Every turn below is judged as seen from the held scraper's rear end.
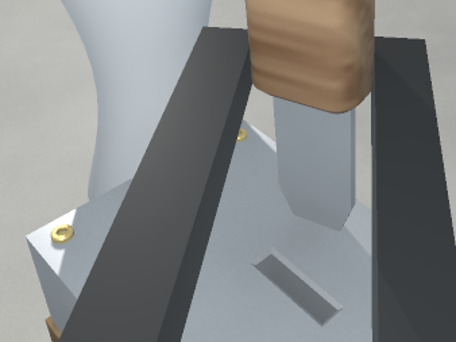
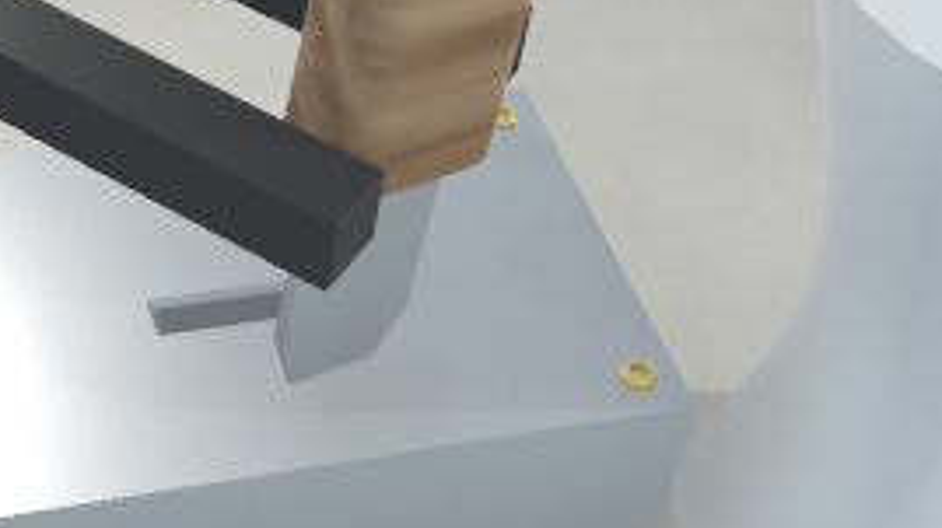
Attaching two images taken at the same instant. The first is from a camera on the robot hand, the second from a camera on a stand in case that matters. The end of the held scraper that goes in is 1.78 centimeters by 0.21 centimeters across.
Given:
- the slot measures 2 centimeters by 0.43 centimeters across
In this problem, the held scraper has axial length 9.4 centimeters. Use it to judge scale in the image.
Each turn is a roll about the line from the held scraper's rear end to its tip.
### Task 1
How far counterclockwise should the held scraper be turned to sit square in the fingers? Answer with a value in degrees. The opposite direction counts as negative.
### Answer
26

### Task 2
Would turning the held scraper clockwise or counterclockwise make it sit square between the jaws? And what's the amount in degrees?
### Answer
counterclockwise, 26 degrees
